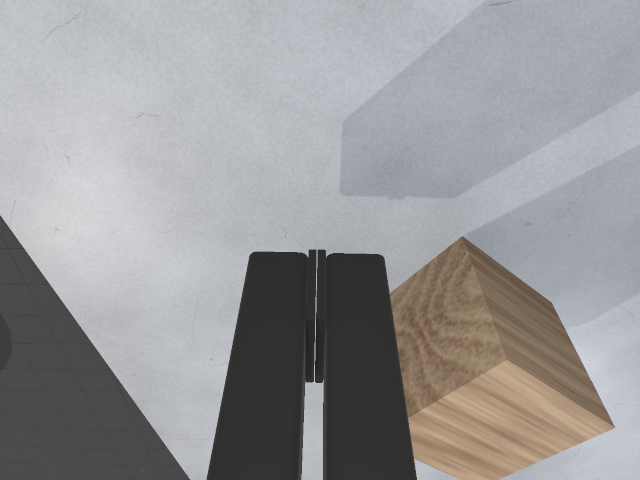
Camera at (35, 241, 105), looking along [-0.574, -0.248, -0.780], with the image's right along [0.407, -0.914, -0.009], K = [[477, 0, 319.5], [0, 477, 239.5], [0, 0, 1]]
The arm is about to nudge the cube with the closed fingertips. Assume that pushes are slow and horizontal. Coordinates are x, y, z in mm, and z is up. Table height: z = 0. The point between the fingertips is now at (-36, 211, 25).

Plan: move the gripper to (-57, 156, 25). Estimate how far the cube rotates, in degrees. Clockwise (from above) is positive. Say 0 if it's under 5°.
-25

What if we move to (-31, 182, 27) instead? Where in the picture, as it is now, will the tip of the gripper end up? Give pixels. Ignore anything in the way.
(434, 309)
